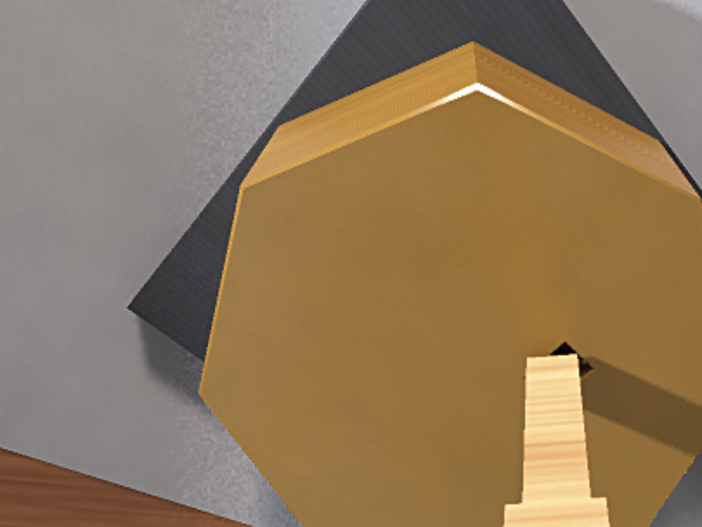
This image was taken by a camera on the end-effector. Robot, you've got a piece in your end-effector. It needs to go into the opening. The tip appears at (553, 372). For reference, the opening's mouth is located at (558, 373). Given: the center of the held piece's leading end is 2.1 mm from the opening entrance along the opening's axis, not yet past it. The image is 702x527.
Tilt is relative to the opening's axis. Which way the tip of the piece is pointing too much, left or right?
It points too much to the right.

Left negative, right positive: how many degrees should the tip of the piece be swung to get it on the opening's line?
-4°

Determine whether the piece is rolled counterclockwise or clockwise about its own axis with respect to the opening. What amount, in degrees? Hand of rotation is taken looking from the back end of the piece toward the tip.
38° clockwise

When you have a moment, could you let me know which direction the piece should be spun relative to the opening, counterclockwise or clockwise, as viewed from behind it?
Counterclockwise

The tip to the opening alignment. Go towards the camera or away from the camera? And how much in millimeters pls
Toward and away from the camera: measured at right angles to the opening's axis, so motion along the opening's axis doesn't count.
2 mm away

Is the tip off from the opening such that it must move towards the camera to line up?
No

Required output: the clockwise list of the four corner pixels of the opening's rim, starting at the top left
(523, 378), (565, 341), (592, 369), (551, 403)

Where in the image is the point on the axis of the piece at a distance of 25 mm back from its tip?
(555, 427)

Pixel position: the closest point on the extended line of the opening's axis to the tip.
(559, 378)

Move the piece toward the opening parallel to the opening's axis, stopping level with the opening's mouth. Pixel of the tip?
(552, 367)
